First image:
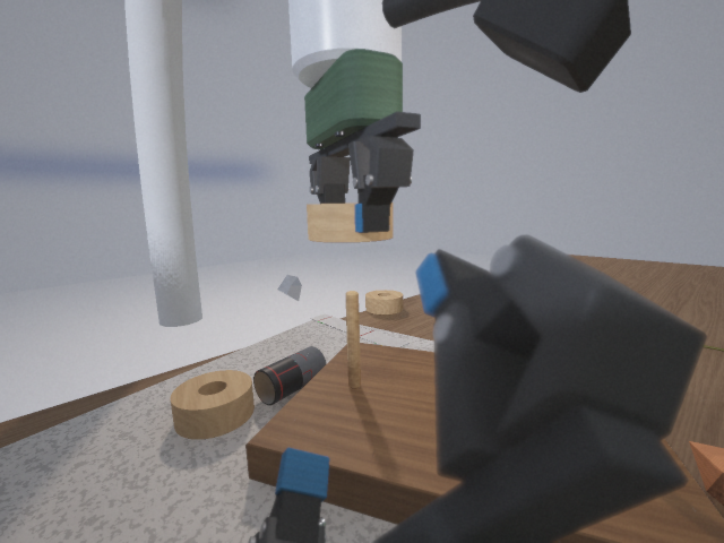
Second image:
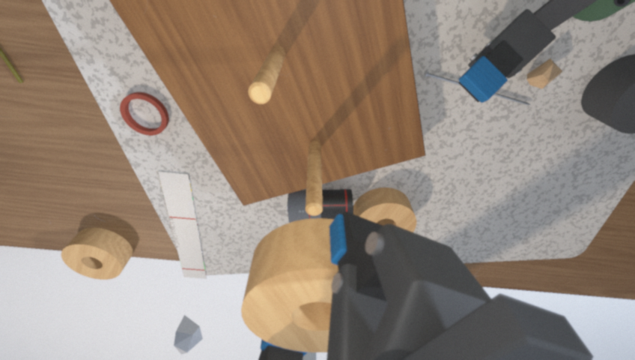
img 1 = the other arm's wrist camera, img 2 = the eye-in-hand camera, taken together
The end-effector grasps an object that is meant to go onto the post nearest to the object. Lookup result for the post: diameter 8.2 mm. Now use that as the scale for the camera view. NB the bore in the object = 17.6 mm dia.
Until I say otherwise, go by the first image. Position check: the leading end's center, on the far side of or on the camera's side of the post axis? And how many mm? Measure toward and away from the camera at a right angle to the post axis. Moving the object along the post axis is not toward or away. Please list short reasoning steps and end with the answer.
The first image: leading end at (351, 238), post at (351, 291)
The second image: leading end at (318, 265), post at (313, 210)
Let g be the gap along the axis, d the offset away from the first image's camera, and s the offset to the right in the first image
s ≈ 0.4 mm
In the first image it looks 31.6 mm out along the axis: 0.97 g + 0.25 d = 31.6
In the second image it looks 2.0 mm across the axis (right is positive): -0.74 d - 0.67 s = 2.0
Solving: g = 33.4 mm, d = -3.1 mm
So: 3.1 mm to the camera's side
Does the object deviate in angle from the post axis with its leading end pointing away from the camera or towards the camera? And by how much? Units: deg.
0°
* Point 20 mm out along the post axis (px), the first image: (351, 259)
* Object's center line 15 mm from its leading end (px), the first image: (350, 212)
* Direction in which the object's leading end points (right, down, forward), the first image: [0.02, 0.98, 0.19]
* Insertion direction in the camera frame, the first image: [0.02, 0.98, 0.19]
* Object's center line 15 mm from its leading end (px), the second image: (318, 302)
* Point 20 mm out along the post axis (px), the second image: (313, 242)
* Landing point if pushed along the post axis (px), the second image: (318, 207)
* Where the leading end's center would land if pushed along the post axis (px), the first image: (352, 293)
